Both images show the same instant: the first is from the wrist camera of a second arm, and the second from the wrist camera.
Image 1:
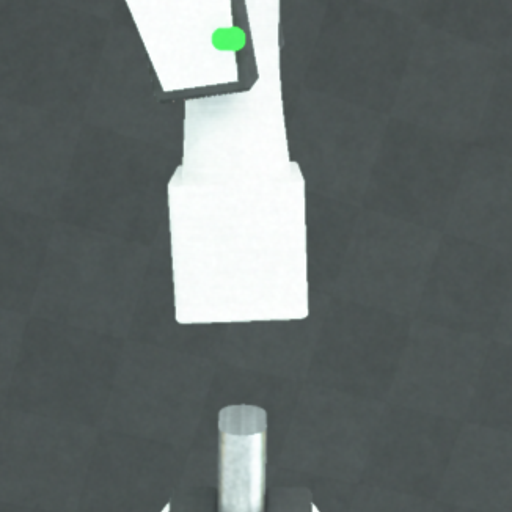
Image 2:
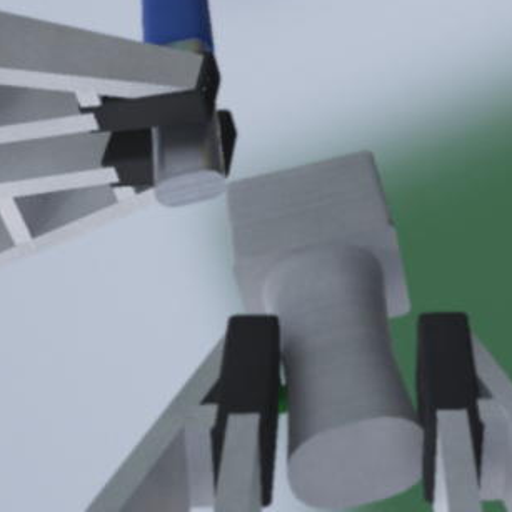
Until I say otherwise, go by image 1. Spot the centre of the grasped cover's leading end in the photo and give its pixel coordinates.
(242, 300)
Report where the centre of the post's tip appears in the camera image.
(242, 419)
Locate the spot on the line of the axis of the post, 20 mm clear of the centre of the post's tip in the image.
(245, 246)
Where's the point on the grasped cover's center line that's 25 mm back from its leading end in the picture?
(233, 96)
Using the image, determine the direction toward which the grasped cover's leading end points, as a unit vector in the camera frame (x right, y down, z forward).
[0.03, 0.96, 0.27]
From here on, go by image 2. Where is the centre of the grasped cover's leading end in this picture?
(308, 209)
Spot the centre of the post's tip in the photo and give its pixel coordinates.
(190, 189)
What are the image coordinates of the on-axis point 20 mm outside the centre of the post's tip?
(199, 291)
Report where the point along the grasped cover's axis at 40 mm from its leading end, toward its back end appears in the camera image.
(355, 441)
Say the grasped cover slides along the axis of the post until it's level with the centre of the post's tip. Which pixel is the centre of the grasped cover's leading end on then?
(298, 162)
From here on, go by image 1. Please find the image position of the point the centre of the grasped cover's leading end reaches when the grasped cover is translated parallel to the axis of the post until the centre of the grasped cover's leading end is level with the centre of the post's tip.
(241, 376)
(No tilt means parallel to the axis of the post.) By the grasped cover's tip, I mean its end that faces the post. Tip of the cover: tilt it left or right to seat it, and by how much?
Left by 3°
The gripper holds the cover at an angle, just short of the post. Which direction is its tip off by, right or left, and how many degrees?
Right, 3 degrees
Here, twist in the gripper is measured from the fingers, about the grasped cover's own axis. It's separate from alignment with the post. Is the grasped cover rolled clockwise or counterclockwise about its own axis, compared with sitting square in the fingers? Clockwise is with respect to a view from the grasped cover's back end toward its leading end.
counterclockwise
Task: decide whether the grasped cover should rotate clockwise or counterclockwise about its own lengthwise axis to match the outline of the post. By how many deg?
0°
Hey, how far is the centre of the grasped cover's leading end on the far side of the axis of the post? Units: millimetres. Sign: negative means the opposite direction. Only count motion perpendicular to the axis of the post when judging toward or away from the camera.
15.5
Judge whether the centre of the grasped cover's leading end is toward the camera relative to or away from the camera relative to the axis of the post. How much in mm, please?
away, 15.5 mm
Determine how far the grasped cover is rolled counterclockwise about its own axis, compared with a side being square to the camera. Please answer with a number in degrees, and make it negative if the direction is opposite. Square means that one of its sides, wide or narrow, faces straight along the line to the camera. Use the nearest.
-1
